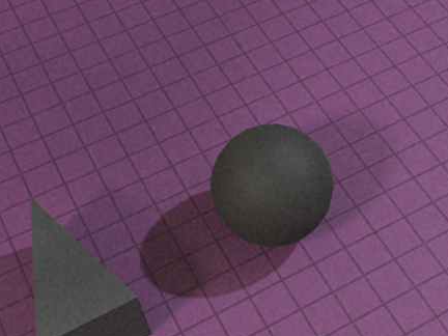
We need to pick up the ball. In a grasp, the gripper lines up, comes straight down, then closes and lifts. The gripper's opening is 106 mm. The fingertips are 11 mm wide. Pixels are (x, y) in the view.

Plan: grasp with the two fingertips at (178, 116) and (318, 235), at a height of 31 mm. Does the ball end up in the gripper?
Yes.
